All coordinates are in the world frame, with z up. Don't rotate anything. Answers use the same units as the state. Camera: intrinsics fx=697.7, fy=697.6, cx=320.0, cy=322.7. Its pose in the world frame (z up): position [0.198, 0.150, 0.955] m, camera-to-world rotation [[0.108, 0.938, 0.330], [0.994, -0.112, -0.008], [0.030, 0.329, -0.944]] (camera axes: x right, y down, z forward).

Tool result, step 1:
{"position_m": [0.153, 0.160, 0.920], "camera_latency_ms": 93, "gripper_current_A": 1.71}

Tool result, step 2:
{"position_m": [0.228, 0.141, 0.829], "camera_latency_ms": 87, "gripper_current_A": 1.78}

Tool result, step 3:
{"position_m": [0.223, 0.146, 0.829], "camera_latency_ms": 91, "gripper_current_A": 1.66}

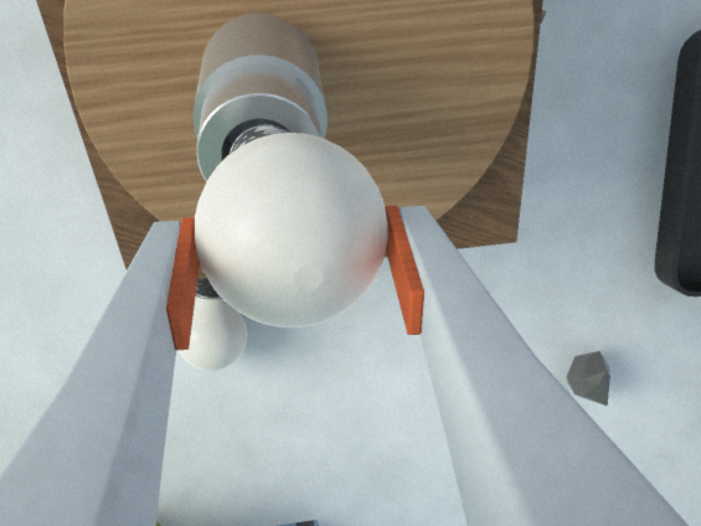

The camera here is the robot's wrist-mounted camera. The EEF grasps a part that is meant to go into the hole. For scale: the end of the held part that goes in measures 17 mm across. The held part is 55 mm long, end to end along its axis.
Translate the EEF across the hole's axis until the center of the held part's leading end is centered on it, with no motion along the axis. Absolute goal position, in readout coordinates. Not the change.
[0.223, 0.145, 0.829]
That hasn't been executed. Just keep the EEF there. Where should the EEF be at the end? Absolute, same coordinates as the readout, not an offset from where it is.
[0.223, 0.146, 0.829]
